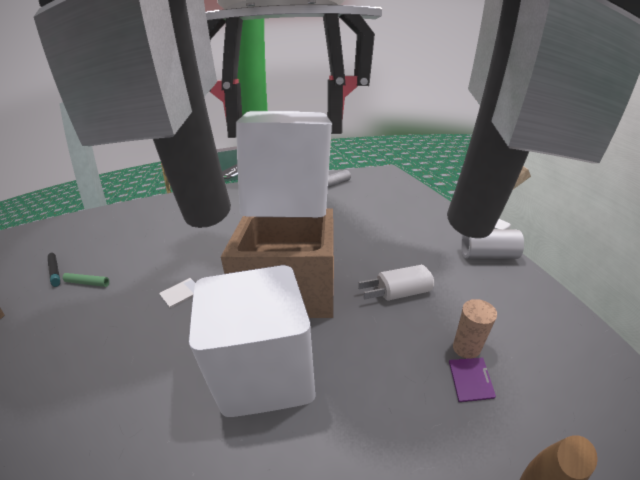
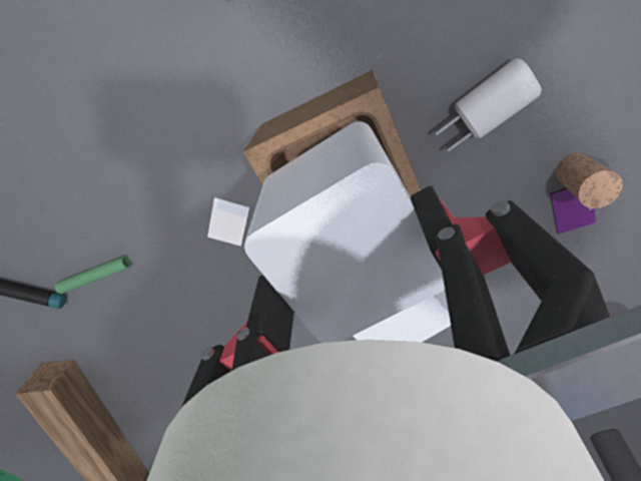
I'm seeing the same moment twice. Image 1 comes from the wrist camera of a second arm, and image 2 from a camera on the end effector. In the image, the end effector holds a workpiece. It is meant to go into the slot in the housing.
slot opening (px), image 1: (282, 229)
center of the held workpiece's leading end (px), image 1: (283, 200)
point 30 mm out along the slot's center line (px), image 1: (279, 191)
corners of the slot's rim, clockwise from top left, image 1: (253, 213), (323, 212), (320, 249), (234, 250)
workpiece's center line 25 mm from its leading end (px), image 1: (284, 166)
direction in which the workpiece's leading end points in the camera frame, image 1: [-0.05, 0.87, 0.49]
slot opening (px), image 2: (339, 185)
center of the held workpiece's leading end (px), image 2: (341, 199)
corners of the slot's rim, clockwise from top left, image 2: (264, 159), (369, 110), (411, 210), (314, 248)
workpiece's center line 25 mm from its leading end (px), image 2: (344, 222)
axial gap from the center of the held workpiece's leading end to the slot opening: 22 mm
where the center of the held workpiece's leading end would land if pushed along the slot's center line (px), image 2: (342, 181)
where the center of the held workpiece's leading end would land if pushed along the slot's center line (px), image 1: (286, 228)

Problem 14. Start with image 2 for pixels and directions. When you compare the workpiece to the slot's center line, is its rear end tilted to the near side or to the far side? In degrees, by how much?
near side, 3°

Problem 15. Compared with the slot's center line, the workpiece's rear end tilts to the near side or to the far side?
near side

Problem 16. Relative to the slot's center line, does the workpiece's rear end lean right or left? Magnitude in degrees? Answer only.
right, 4°

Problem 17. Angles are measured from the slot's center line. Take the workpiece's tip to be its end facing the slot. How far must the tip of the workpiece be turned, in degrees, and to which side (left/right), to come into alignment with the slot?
4 degrees, right

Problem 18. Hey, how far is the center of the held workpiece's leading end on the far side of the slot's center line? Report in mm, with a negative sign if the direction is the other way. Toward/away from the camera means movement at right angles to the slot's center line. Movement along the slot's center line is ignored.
-3

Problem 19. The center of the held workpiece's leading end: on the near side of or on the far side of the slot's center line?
near side

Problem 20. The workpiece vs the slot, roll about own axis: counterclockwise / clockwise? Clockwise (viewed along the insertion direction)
counterclockwise

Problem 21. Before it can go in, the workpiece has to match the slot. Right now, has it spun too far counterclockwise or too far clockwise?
counterclockwise
